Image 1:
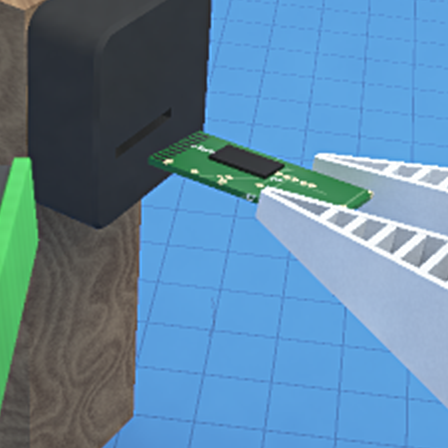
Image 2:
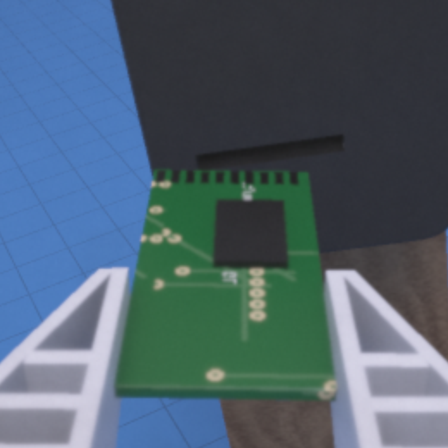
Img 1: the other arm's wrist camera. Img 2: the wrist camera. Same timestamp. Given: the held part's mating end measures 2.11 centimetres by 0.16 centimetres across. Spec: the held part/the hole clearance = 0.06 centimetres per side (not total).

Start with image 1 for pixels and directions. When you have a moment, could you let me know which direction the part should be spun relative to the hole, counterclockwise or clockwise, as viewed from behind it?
Counterclockwise
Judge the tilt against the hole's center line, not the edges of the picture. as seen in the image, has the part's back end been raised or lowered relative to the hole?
it's been raised.
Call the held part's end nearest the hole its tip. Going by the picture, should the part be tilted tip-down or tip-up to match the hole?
tip-up
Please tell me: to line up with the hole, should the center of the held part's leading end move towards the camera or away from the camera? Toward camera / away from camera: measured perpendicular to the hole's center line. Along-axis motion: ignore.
Away
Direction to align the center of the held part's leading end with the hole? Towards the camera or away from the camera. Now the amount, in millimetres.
6.4 mm away
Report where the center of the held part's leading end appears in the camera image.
[174, 146]
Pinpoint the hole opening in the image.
[143, 132]
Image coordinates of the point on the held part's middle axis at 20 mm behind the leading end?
[250, 174]
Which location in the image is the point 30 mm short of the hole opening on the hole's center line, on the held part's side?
[254, 177]
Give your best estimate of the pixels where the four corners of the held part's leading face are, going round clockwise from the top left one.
[148, 157], [199, 130], [198, 136], [147, 163]
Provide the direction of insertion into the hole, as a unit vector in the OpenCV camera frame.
[-0.86, -0.32, 0.39]
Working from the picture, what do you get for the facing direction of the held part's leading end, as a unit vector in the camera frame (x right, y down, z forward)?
[-0.87, -0.29, 0.41]
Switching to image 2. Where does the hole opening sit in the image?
[269, 153]
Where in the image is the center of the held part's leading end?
[230, 175]
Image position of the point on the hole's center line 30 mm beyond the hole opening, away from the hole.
[276, 268]
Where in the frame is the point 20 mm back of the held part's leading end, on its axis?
[228, 252]
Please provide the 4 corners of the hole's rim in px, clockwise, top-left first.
[194, 155], [343, 134], [345, 151], [198, 171]
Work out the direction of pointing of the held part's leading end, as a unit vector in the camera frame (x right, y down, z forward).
[0.01, -0.48, 0.88]
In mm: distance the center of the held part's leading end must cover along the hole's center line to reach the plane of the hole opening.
11.8 mm
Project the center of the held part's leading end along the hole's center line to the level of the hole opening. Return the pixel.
[231, 136]
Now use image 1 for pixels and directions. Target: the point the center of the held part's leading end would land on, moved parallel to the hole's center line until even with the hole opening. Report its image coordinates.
[131, 129]
